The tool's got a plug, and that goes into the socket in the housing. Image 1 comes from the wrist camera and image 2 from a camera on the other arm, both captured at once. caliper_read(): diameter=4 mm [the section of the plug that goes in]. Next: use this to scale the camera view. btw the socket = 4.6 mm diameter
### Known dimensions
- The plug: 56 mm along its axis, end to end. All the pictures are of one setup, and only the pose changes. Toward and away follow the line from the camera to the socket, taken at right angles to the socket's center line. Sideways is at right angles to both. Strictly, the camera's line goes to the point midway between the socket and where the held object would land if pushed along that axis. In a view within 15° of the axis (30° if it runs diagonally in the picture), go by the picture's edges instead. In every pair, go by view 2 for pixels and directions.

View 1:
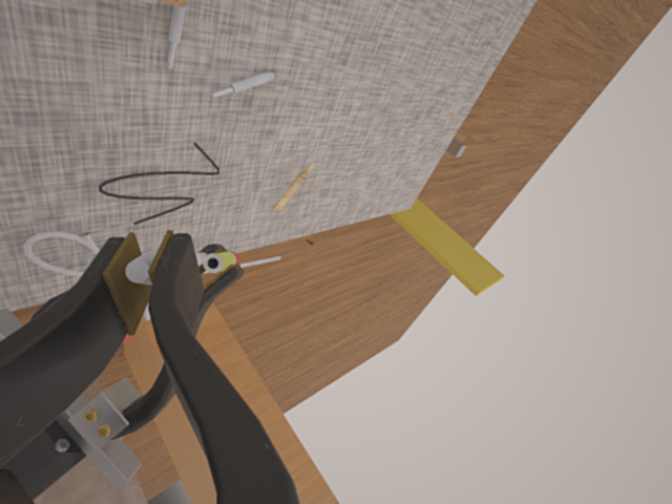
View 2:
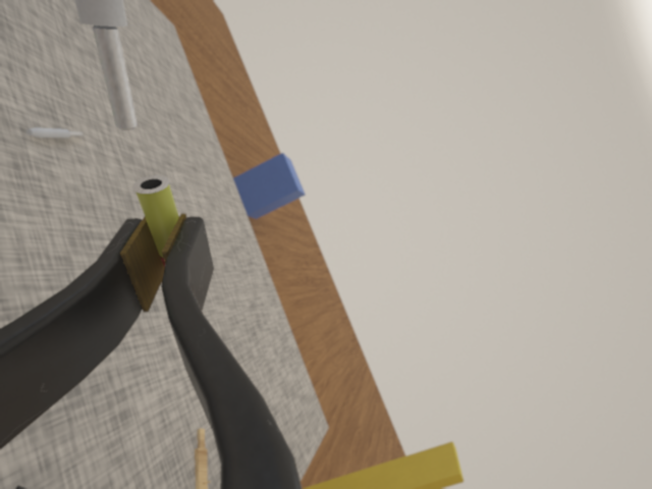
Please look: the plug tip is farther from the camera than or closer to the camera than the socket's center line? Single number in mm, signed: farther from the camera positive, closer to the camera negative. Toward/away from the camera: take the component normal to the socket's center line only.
2.8
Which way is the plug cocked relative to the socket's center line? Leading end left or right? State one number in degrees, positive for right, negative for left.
-7
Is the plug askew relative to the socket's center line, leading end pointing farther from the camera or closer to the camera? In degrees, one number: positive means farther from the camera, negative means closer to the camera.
-4
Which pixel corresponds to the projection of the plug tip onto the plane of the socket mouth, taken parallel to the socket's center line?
(145, 179)

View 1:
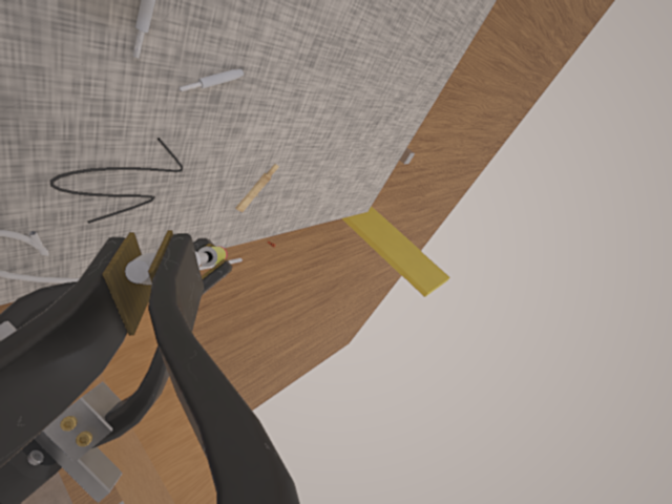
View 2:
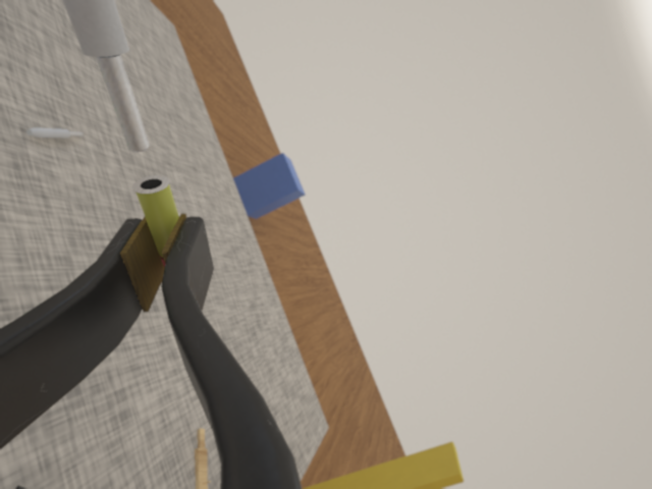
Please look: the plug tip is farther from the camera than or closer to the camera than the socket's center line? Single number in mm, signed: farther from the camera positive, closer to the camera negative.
0.1
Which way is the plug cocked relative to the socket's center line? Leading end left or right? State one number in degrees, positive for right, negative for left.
0
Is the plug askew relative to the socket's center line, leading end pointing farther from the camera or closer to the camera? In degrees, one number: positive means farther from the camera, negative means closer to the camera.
0
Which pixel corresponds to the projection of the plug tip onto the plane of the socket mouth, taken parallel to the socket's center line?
(152, 183)

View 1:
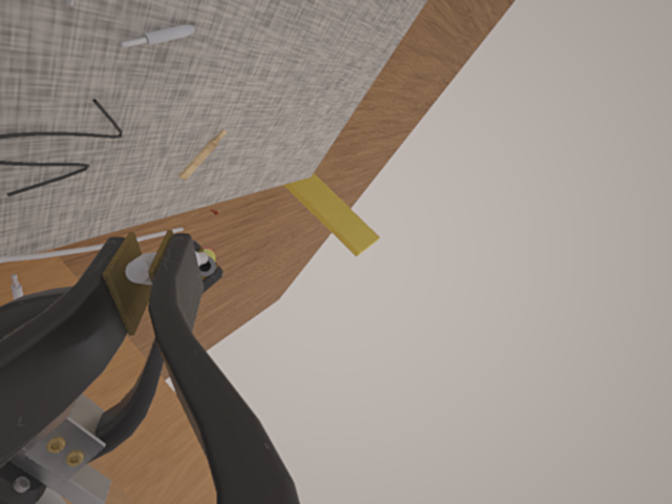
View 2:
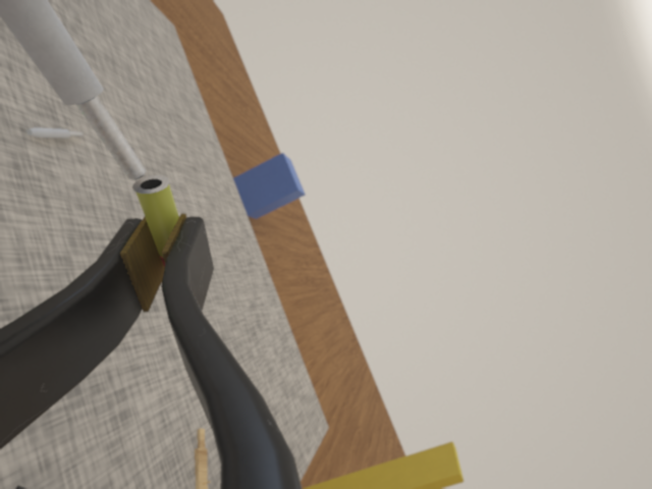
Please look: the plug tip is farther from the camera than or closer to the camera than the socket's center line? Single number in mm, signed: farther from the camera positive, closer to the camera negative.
2.6
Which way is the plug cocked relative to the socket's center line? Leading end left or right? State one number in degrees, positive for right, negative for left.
13
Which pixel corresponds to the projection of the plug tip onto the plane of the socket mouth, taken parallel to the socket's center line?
(140, 180)

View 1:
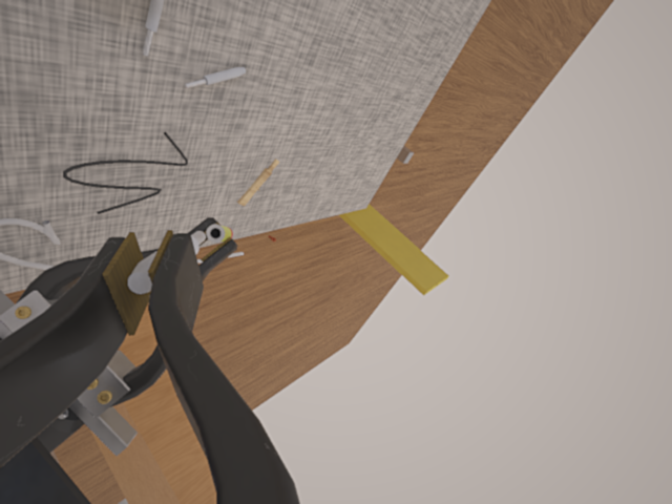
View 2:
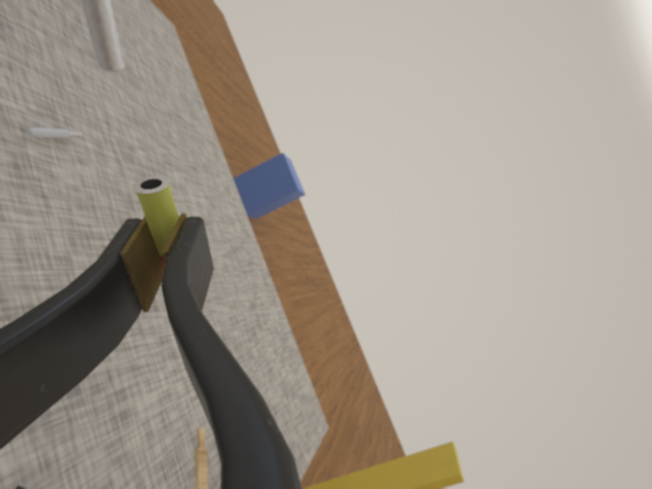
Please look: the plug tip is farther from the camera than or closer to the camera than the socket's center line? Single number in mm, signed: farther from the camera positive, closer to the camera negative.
-1.5
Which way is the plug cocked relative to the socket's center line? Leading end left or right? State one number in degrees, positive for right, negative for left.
-5
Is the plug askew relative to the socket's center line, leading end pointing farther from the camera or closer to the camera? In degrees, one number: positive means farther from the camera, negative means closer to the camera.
9
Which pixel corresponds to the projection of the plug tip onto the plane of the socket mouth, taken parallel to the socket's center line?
(153, 187)

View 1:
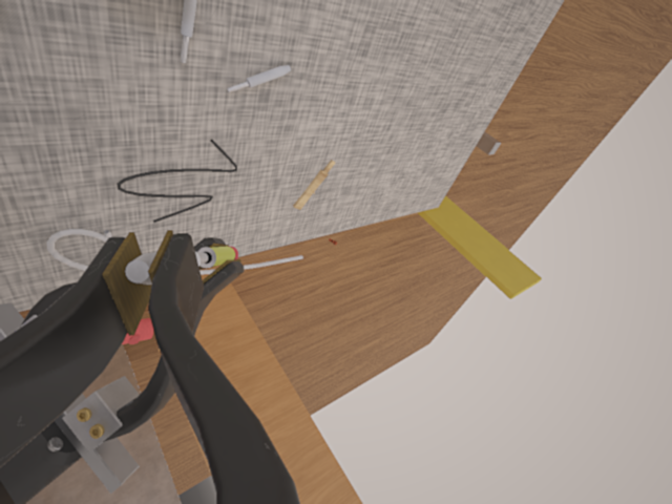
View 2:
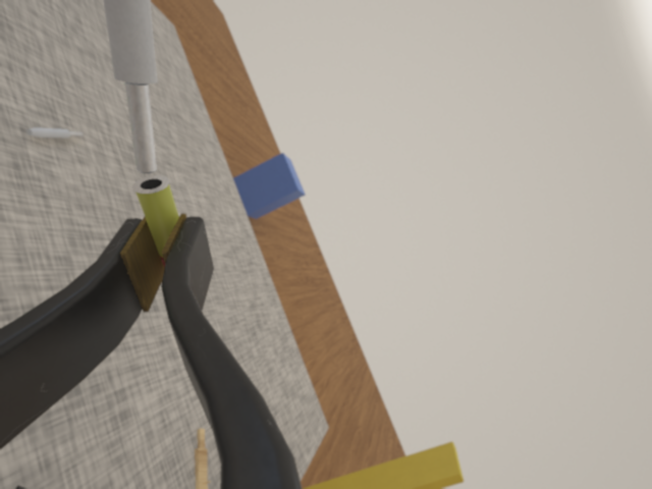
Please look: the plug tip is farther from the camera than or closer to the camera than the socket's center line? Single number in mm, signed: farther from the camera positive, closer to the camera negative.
0.1
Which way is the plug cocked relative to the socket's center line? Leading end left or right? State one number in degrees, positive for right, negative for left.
-11
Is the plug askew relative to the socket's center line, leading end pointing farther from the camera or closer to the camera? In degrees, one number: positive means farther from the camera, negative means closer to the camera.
-6
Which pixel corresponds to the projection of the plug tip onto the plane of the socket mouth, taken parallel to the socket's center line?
(151, 184)

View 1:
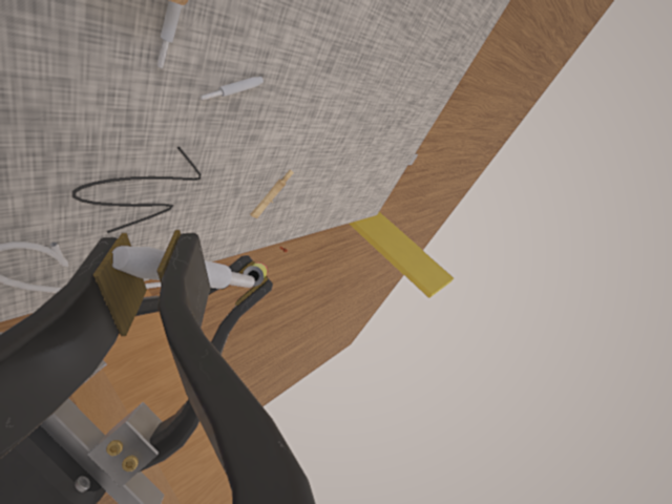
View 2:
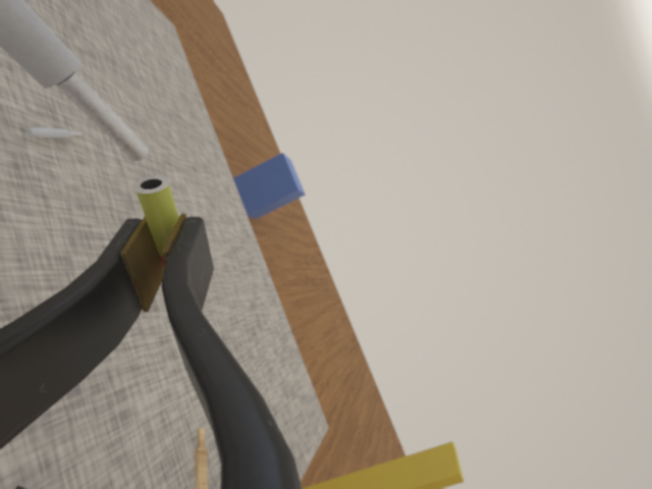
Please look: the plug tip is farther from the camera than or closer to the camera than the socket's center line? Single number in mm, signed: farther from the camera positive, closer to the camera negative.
-1.4
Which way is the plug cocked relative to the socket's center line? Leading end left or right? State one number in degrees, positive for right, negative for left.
25
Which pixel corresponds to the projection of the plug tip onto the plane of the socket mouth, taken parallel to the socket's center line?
(153, 187)
